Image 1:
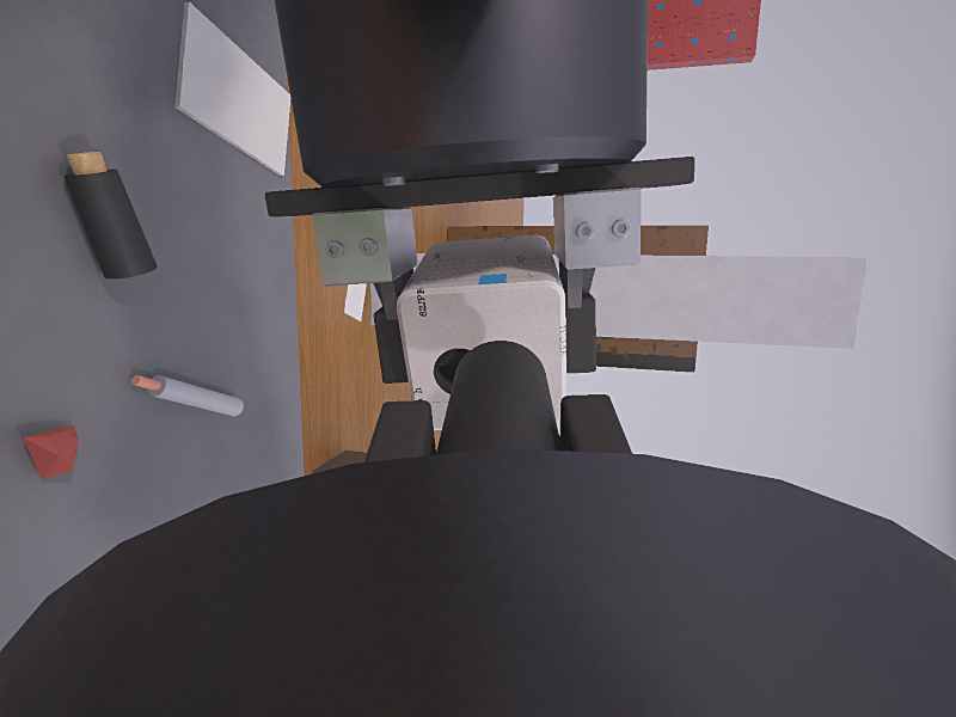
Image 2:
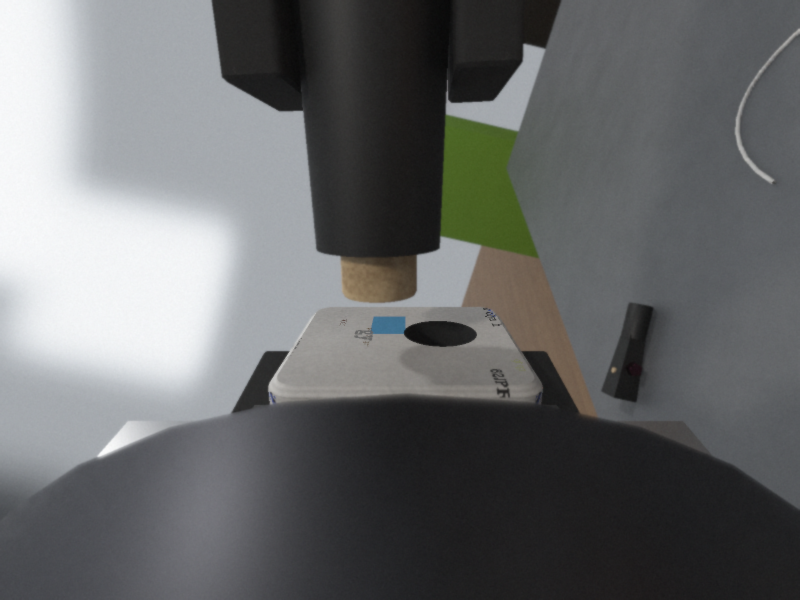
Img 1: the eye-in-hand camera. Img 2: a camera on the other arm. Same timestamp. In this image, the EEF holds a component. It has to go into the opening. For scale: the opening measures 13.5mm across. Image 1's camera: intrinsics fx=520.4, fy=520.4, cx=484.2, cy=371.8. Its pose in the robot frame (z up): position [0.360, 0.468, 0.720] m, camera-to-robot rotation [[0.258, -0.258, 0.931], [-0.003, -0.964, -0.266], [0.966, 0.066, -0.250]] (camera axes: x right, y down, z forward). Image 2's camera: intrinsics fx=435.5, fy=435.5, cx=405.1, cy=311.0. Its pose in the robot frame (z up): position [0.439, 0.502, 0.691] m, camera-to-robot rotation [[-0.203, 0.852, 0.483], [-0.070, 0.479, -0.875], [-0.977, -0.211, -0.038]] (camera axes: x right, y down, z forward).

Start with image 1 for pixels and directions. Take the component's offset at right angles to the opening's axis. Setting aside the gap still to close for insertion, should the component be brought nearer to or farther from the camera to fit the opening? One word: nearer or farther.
farther
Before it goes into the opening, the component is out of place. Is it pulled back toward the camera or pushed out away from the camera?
Pulled back
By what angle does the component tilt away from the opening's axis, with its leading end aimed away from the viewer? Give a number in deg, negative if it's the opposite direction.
-1.1
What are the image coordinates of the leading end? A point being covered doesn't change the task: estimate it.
(500, 366)
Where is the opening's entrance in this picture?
(460, 372)
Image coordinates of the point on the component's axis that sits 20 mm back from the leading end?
(500, 412)
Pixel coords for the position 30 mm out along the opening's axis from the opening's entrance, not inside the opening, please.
(447, 439)
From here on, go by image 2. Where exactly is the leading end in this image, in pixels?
(379, 293)
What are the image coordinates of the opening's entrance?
(440, 332)
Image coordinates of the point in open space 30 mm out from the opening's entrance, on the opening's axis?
(444, 161)
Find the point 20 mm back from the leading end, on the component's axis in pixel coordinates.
(376, 167)
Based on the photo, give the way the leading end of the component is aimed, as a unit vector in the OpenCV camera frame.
[0.01, 0.96, 0.29]
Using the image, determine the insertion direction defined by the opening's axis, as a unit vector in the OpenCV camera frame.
[0.00, 0.95, 0.31]
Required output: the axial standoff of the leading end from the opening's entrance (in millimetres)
9.1
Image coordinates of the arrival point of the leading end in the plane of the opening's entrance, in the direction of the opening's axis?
(380, 343)
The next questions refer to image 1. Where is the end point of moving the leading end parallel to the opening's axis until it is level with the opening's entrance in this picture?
(501, 350)
